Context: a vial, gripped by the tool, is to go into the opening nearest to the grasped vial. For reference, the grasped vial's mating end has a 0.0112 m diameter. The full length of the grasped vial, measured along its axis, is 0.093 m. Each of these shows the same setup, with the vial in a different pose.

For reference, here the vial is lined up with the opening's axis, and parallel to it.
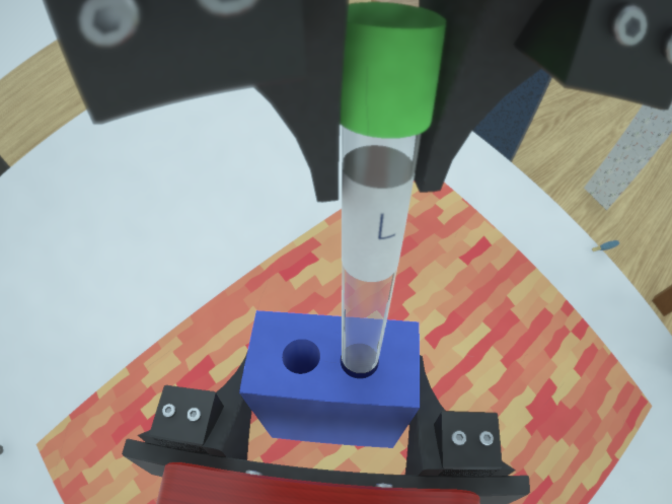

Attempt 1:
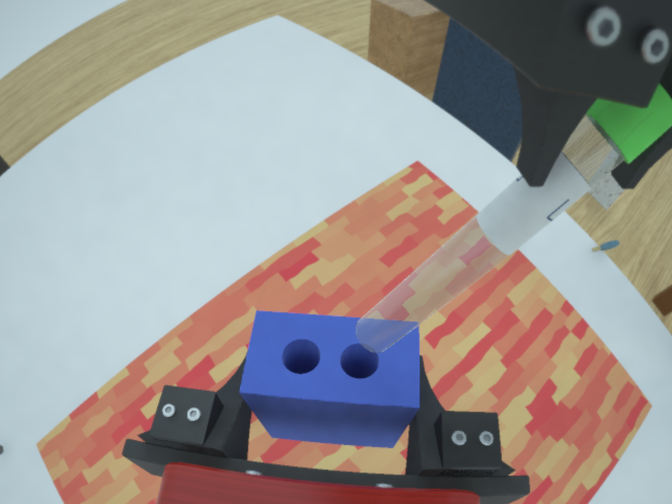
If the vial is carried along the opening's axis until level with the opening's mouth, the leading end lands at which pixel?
[367, 354]
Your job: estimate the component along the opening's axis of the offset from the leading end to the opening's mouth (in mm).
11.9

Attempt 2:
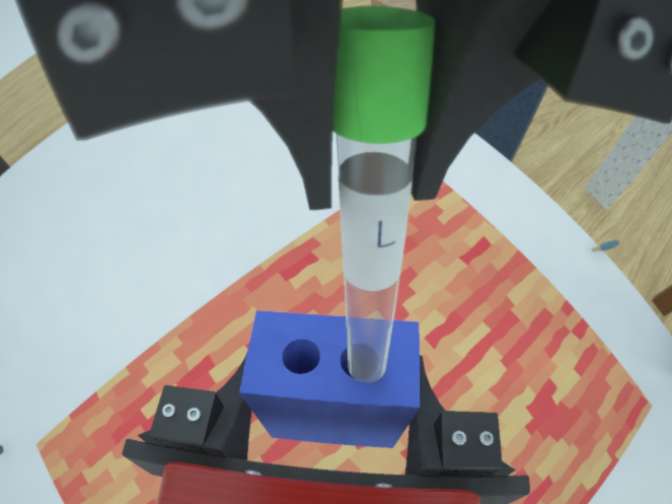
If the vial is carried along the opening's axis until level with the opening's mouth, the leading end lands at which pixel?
[366, 370]
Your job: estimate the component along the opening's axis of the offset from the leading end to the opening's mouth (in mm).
2.5
